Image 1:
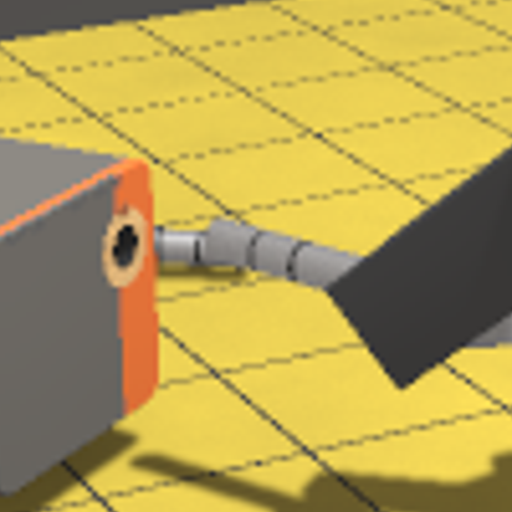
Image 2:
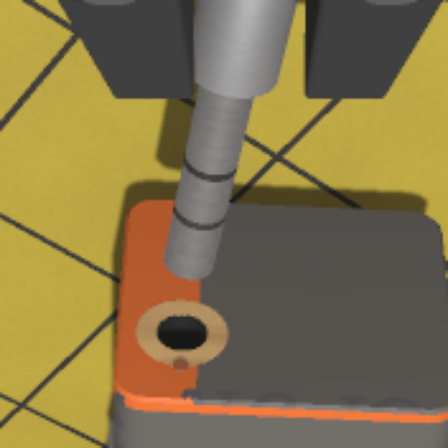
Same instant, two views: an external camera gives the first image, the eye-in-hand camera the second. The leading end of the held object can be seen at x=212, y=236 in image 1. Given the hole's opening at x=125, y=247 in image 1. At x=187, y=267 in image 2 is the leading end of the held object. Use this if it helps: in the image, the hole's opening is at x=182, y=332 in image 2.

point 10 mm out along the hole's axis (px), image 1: x=180, y=257
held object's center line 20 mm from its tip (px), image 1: x=319, y=267
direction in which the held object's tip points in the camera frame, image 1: [-0.77, -0.13, 0.62]
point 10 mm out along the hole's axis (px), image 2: x=184, y=279
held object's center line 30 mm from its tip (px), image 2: x=231, y=69
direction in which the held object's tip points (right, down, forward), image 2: [-0.17, 0.66, 0.73]
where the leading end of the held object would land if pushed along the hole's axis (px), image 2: x=183, y=355
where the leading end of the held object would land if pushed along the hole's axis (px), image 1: x=123, y=221
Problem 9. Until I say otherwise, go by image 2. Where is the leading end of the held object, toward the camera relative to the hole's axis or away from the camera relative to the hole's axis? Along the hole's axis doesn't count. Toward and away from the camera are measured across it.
toward
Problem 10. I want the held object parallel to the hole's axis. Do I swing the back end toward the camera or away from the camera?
toward
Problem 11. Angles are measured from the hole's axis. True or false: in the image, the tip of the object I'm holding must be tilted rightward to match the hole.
True
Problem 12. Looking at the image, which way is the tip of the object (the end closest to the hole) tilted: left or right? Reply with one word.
left
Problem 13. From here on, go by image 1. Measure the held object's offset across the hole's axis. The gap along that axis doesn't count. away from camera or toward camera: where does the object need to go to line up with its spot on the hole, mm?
away from camera, 1.9 mm
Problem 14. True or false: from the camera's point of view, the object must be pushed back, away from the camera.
True
